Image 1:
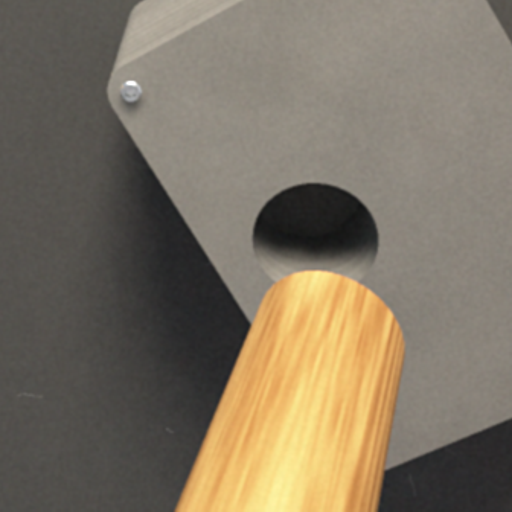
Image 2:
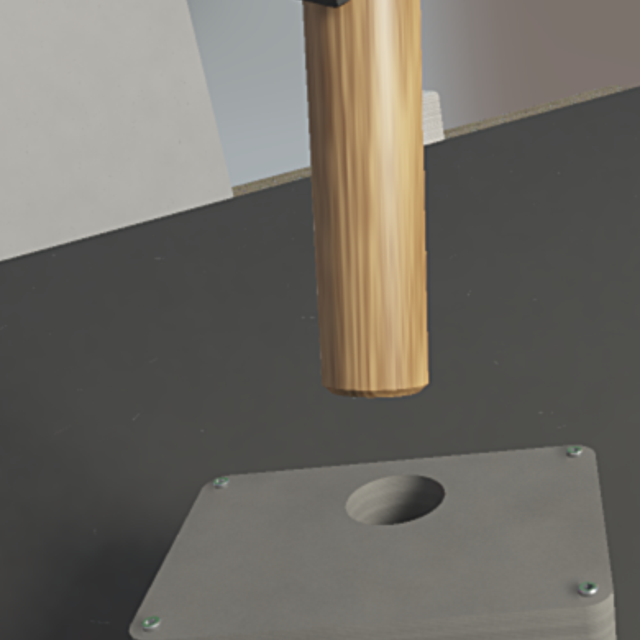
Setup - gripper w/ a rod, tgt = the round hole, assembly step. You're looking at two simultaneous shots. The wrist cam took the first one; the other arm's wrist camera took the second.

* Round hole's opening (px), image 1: x=315, y=239
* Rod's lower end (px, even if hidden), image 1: x=331, y=329
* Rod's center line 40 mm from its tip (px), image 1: x=280, y=501
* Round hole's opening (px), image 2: x=395, y=499
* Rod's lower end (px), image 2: x=375, y=390
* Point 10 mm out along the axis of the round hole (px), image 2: x=389, y=465
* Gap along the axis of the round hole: 31.0 mm
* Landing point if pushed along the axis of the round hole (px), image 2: x=395, y=499
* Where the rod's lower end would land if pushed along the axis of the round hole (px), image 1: x=315, y=239
